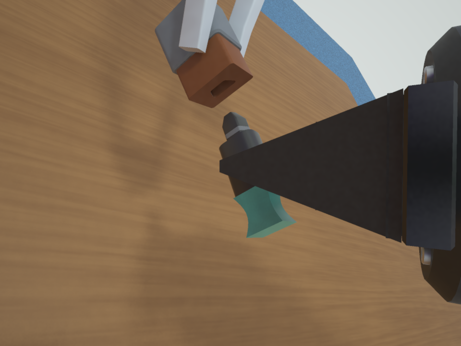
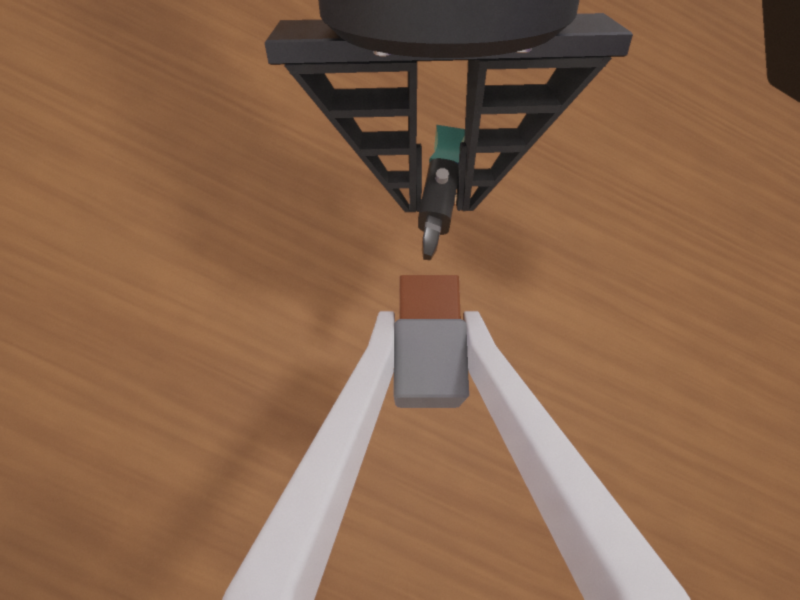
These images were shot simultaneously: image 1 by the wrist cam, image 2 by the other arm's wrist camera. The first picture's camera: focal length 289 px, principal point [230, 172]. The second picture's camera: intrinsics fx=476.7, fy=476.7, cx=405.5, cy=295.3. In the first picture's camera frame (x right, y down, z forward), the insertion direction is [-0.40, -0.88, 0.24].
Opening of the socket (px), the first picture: [221, 87]
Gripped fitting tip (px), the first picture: [228, 115]
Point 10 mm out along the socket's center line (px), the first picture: [231, 108]
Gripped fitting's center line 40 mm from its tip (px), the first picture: [263, 207]
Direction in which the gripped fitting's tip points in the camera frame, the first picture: [-0.30, -0.87, 0.40]
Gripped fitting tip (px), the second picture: [427, 257]
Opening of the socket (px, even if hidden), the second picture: [427, 288]
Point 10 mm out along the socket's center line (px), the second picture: [427, 259]
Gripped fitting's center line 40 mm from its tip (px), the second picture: [446, 157]
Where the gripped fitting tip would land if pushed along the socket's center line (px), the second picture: [427, 290]
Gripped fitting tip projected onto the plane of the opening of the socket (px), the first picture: [217, 91]
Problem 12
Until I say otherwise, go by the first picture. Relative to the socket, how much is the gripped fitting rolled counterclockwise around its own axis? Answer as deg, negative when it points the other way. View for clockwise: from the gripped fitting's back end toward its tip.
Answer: 0
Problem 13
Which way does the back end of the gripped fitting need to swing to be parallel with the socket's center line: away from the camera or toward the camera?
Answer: Away
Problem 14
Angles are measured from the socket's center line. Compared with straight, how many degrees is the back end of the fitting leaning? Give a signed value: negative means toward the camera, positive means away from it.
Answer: -10°
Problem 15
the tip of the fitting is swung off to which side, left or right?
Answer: right
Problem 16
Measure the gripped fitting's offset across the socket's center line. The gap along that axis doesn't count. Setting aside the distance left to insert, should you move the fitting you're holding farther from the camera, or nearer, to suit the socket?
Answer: Nearer
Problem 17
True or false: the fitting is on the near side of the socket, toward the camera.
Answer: False
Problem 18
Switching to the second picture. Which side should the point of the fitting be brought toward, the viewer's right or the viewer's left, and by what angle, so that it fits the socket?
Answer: The viewer's right, 11°
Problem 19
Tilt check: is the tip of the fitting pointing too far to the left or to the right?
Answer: left
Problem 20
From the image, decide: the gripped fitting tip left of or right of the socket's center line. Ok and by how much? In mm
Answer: 0.0 mm
